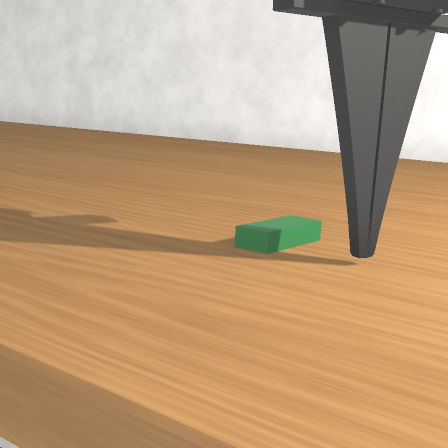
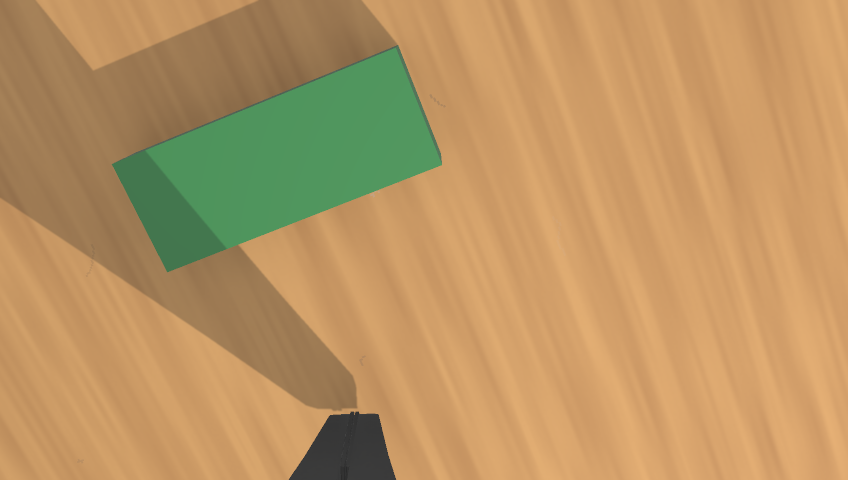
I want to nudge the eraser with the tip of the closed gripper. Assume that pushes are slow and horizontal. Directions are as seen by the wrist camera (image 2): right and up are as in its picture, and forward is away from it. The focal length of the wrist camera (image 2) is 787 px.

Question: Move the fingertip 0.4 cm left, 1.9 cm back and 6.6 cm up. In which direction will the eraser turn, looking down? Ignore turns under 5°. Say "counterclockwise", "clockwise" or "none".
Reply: counterclockwise

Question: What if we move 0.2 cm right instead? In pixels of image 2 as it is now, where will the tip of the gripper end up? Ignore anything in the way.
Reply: (363, 425)
